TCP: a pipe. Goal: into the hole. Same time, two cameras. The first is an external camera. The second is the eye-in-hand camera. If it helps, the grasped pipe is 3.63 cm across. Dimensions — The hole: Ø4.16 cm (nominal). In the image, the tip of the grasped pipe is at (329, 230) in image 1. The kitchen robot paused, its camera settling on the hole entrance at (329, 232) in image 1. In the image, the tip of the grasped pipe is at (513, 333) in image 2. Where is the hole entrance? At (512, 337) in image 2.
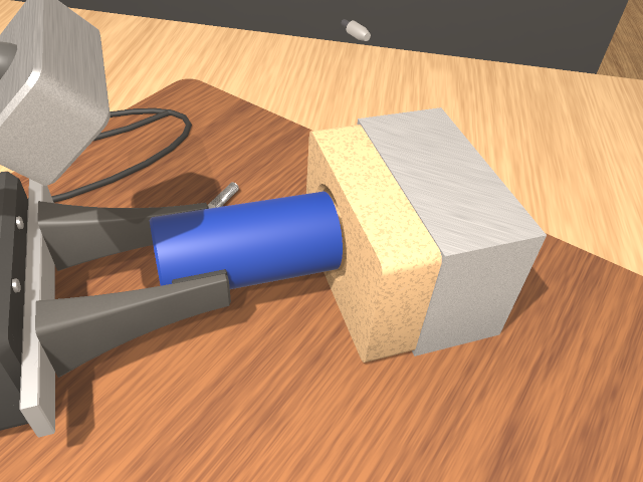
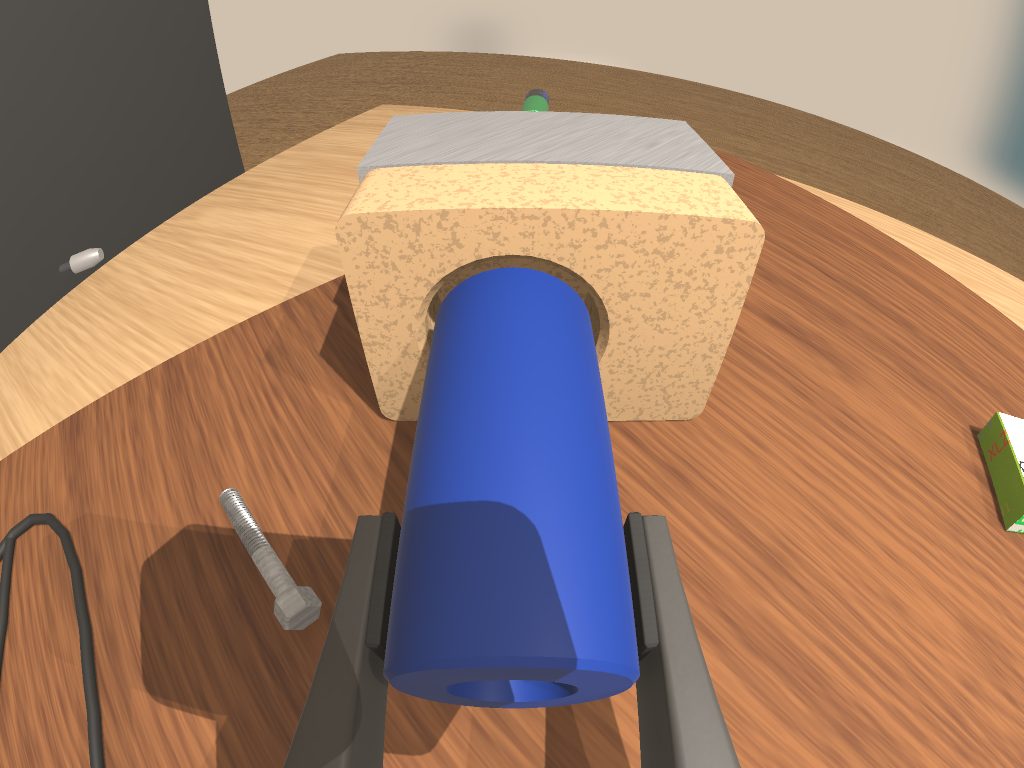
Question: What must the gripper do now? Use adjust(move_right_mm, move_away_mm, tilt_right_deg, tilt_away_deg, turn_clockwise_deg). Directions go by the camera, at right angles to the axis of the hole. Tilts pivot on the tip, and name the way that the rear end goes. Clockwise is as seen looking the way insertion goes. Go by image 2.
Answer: adjust(-0.1, 1.6, 0, 1, 0)
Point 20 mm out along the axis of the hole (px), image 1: (287, 240)
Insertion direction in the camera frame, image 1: [0.95, -0.18, 0.26]
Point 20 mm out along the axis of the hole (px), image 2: (512, 401)
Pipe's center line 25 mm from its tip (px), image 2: (512, 415)
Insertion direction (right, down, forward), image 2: [0.00, -0.72, 0.69]
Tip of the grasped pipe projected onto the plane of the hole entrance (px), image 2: (513, 332)
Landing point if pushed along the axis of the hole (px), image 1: (329, 230)
